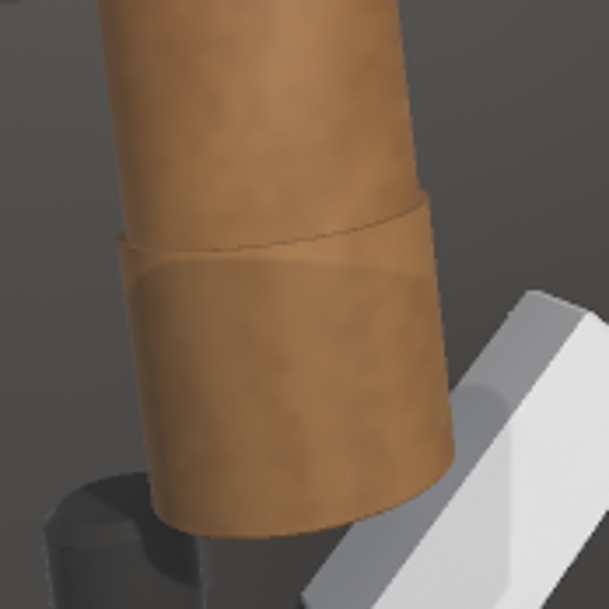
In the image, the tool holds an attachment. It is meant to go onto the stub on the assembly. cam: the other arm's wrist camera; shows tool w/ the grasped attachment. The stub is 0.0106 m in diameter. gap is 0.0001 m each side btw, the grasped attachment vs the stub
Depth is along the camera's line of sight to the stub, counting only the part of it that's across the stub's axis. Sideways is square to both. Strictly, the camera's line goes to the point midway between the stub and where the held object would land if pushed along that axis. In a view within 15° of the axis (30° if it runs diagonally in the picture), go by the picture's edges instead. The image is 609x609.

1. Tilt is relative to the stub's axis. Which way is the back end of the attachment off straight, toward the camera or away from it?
Away from the camera, by 3.6°.

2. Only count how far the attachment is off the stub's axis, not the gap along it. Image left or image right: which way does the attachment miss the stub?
Image right
